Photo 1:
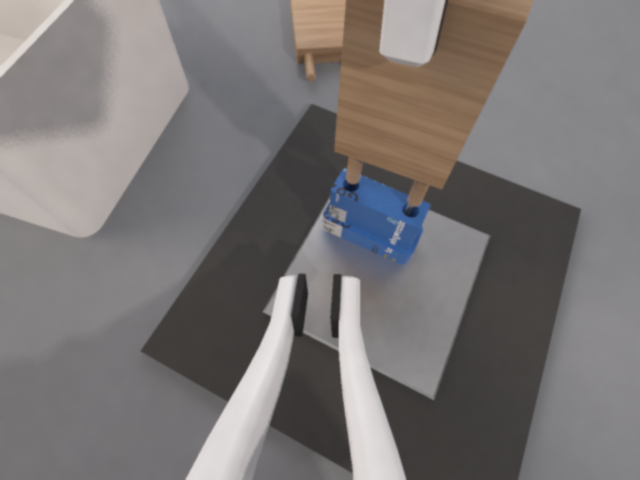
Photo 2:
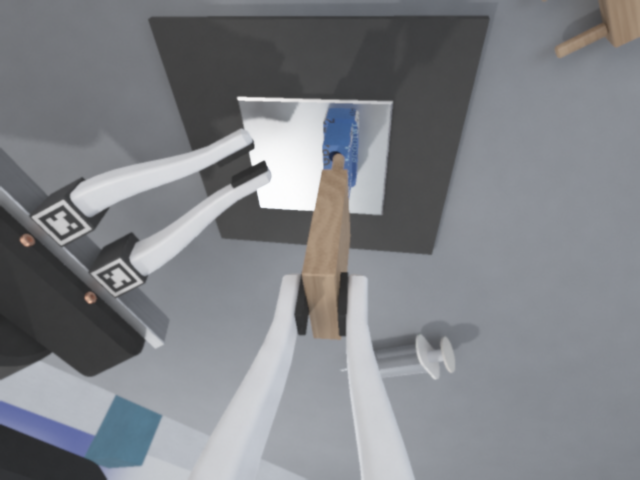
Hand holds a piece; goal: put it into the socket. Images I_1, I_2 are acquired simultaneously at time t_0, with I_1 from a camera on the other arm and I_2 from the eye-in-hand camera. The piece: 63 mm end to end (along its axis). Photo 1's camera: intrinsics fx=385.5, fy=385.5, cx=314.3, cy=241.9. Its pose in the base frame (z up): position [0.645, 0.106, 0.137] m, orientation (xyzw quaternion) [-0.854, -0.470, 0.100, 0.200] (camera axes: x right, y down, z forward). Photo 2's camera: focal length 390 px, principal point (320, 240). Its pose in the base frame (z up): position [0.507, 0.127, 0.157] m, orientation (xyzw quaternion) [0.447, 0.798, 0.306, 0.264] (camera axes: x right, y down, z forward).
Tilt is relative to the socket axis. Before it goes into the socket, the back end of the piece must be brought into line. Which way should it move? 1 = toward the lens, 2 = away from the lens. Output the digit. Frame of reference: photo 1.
1
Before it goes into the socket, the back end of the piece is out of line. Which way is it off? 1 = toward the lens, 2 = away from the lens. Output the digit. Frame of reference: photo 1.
2
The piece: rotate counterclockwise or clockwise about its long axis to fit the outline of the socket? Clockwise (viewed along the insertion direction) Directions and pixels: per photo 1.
Clockwise
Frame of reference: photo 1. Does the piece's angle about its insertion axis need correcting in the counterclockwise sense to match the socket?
No.
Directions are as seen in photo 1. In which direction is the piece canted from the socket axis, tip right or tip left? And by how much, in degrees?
Right, 1°
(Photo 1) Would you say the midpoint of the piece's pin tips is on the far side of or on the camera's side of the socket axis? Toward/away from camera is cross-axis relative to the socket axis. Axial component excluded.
Far side
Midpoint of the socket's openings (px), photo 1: (380, 197)
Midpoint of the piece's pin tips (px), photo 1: (382, 190)
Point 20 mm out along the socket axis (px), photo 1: (392, 158)
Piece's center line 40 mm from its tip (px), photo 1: (411, 89)
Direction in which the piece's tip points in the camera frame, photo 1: [-0.01, 0.47, 0.88]
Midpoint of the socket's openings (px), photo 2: (335, 178)
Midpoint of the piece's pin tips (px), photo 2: (340, 180)
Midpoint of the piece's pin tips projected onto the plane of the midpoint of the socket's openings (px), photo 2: (340, 178)
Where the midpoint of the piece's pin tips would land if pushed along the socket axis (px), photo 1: (382, 192)
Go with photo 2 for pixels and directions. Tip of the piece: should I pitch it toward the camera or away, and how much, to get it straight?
Toward, 2°
